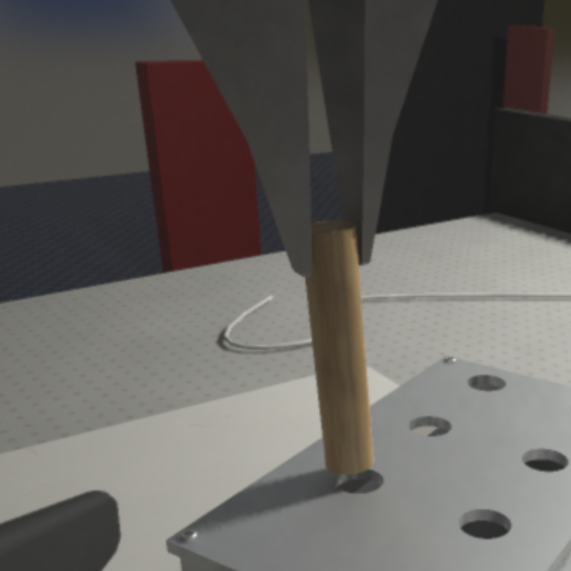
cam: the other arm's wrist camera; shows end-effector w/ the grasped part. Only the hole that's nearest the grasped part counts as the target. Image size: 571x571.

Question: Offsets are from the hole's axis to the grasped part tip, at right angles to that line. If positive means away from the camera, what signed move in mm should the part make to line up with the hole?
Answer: -4.4 mm
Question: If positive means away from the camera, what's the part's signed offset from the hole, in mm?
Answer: +4.4 mm
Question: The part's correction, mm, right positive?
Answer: 3.5 mm
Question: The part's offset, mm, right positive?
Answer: -3.5 mm
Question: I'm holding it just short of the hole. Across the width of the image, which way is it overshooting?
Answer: To the left.
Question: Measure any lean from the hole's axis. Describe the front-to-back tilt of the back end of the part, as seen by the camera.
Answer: Leaning away from the camera
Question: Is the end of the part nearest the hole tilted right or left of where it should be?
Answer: right
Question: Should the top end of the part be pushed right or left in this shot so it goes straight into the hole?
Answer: Right.
